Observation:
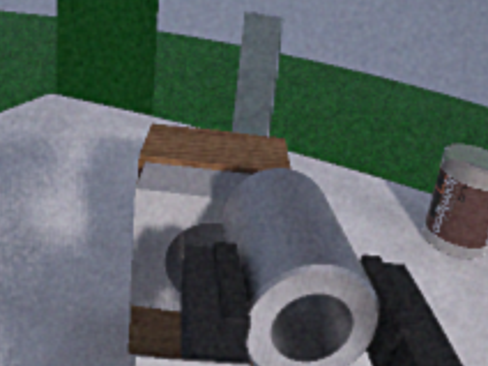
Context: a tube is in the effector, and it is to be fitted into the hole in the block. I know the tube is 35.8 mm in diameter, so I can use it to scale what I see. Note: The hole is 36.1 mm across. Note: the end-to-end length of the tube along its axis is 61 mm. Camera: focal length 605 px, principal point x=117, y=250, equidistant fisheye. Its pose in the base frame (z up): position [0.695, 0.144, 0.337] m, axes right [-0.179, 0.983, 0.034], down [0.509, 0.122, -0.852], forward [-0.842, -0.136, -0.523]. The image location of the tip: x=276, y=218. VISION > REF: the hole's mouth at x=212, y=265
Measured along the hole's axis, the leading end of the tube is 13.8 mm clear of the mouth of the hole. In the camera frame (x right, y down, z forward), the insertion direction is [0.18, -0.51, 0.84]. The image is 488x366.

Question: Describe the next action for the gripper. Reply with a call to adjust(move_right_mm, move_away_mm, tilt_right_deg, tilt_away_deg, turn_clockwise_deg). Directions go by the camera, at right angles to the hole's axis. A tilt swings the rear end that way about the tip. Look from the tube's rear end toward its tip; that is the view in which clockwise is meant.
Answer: adjust(-22.4, 27.1, -6, 1, 0)

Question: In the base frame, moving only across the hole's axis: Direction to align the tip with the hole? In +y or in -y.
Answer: -y

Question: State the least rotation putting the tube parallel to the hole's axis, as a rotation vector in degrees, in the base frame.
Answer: [0, 2, -6]

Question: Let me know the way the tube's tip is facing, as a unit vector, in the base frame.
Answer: [-0.99, -0.10, -0.03]

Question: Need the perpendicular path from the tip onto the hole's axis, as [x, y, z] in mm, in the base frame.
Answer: [0.0, -18.5, -29.9]

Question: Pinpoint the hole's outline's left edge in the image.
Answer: x=164, y=265

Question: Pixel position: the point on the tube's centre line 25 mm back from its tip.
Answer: x=289, y=256

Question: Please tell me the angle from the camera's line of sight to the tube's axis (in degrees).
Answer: 28.1

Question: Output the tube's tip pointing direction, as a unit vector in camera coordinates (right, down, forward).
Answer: [0.08, -0.49, 0.87]

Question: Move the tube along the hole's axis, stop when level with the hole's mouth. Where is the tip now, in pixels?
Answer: x=274, y=200
